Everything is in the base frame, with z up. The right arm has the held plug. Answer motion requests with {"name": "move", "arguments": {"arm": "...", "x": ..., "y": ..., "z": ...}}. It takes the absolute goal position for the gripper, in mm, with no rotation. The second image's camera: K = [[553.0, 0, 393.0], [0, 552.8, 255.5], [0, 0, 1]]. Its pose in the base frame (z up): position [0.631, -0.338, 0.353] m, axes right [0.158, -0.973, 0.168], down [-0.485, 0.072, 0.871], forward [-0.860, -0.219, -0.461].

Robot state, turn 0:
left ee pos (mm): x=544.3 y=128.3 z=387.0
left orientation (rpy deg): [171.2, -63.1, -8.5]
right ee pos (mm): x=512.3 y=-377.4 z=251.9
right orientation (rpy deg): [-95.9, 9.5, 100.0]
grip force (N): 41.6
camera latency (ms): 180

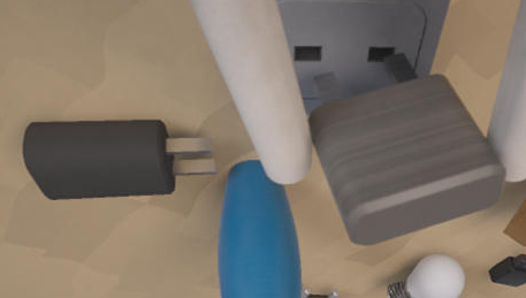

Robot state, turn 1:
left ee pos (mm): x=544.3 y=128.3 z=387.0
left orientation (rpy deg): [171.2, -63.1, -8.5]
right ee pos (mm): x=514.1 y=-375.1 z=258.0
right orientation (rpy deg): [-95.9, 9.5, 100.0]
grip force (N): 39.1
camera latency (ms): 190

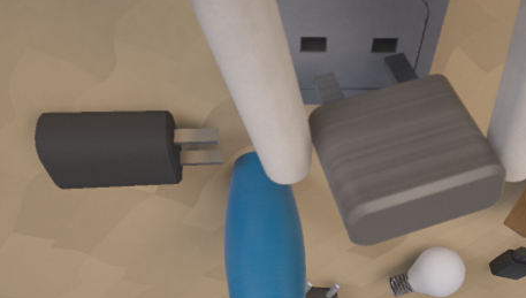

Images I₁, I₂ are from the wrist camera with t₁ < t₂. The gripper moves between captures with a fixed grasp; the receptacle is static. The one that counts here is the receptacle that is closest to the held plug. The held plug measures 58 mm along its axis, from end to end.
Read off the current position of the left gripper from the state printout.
x=544.3 y=128.3 z=387.0
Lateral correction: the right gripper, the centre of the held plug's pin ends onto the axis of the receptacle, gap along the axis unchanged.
{"name": "move", "arguments": {"arm": "right", "x": 514.0, "y": -373.7, "z": 258.0}}
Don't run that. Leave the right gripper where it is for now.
{"name": "move", "arguments": {"arm": "right", "x": 514.1, "y": -375.1, "z": 258.0}}
